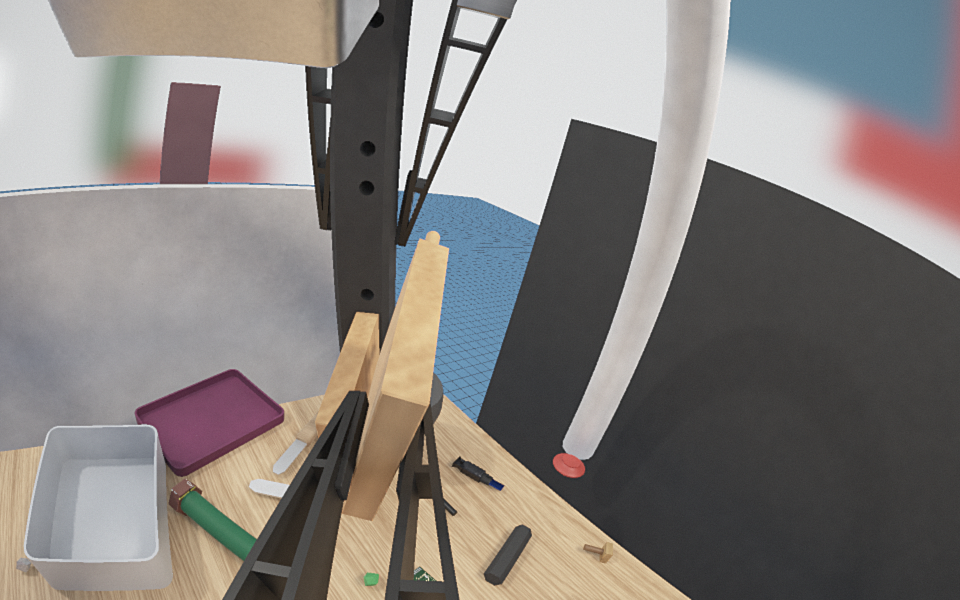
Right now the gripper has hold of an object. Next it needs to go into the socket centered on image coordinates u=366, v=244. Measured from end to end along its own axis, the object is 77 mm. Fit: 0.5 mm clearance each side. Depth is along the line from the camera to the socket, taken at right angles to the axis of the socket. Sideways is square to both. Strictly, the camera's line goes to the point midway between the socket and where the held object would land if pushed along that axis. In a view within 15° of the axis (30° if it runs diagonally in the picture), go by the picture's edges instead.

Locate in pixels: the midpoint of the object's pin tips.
(413, 288)
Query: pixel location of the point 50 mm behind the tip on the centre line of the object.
(391, 389)
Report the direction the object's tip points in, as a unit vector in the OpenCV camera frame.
[0.00, -0.57, 0.82]
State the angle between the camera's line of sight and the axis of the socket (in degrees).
28°
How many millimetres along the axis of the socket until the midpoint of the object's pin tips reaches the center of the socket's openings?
11.1 mm
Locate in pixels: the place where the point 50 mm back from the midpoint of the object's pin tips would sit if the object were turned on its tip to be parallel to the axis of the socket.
(392, 383)
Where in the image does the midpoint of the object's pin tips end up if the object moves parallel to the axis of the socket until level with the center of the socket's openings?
(417, 273)
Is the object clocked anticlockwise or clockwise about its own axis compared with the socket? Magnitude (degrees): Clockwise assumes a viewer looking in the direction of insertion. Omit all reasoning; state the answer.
Clockwise, 15°
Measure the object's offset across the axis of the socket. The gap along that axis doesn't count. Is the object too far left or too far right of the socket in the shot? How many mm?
Right, 22.2 mm
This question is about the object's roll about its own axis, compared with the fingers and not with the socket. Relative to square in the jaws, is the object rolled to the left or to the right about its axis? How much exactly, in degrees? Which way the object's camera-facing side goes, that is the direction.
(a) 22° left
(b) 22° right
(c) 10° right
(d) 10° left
b
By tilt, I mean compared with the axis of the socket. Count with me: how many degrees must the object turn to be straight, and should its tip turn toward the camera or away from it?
3 degrees, away from the camera.
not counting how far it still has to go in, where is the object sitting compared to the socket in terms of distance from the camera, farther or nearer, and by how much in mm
farther, 3.9 mm
